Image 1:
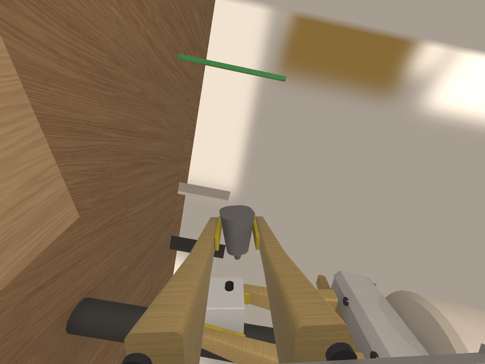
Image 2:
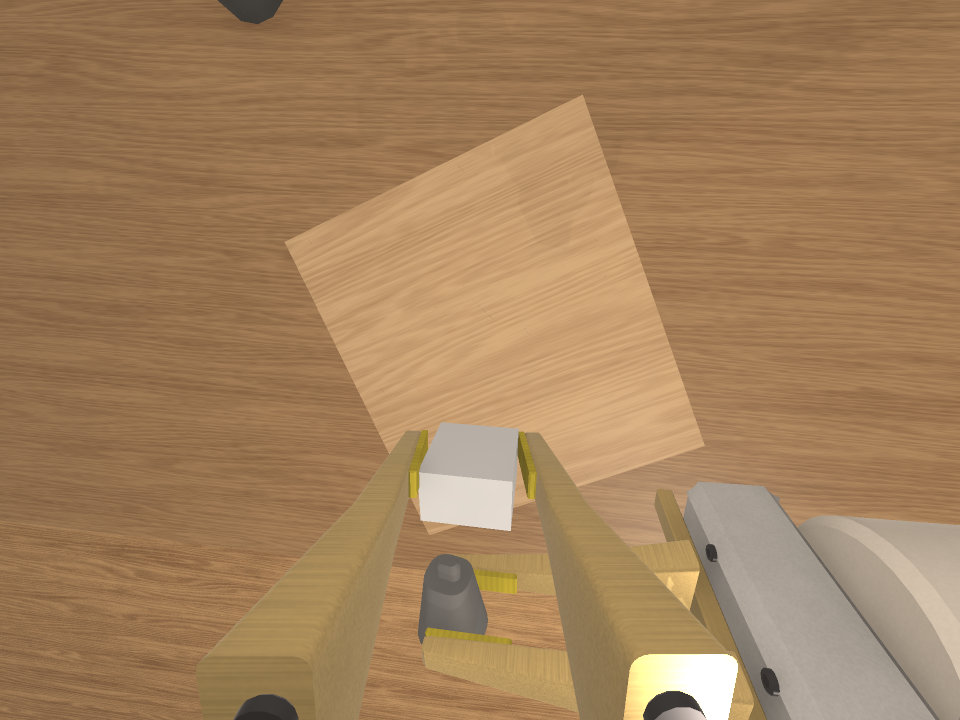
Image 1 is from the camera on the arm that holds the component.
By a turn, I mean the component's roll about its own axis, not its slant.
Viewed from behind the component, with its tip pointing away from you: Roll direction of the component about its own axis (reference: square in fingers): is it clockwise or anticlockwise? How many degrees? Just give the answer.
11° anticlockwise
